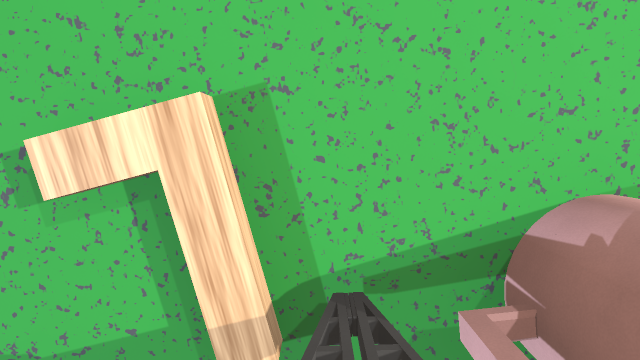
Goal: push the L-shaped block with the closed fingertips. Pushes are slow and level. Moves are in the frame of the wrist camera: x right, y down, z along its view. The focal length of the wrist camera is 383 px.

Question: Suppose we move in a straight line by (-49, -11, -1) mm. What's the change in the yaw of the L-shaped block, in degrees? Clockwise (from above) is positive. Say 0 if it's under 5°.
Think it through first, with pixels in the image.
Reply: The push goes from (348, 301) to (230, 275).
In the image, it goes mostly left.
The center of mass is at (183, 210).
The push's line passes below the center of mass.
Pushing left, below the center of mass, turns it clockwise.
Answer: 15

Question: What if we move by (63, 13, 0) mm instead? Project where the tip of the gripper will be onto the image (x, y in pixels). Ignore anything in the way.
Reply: (495, 332)

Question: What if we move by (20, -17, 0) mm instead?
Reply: (395, 261)
